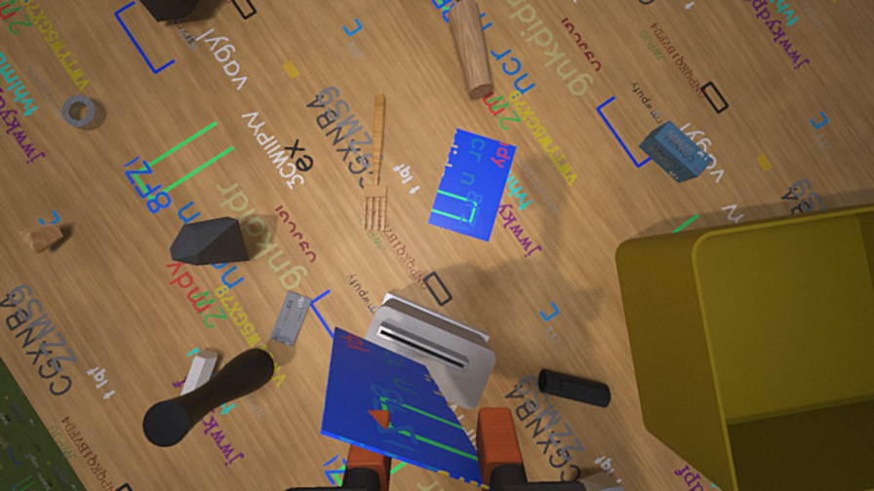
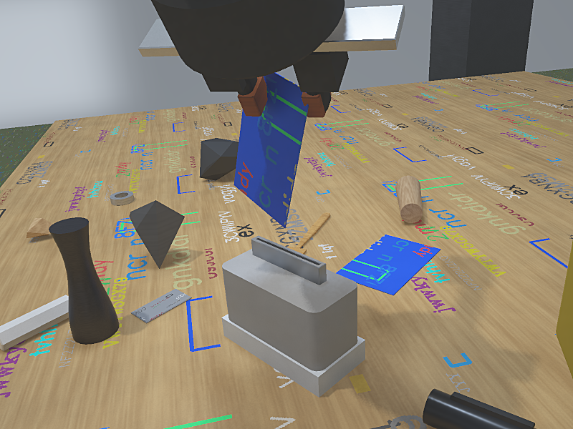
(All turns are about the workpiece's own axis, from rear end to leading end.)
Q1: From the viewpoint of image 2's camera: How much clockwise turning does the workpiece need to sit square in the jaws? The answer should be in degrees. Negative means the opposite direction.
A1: -30
